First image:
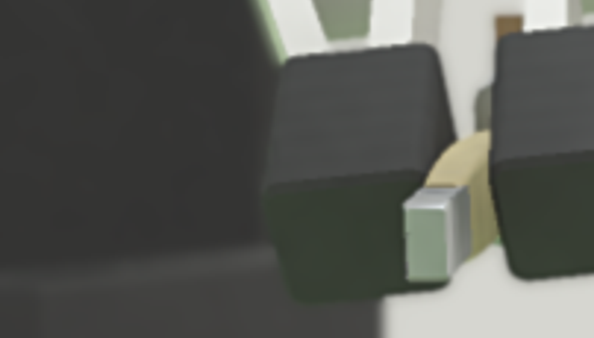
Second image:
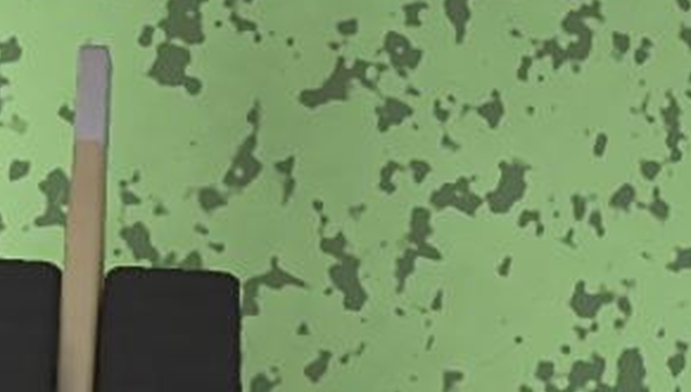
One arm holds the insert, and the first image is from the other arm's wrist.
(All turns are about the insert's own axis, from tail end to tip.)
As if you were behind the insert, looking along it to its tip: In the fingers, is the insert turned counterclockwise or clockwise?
counterclockwise
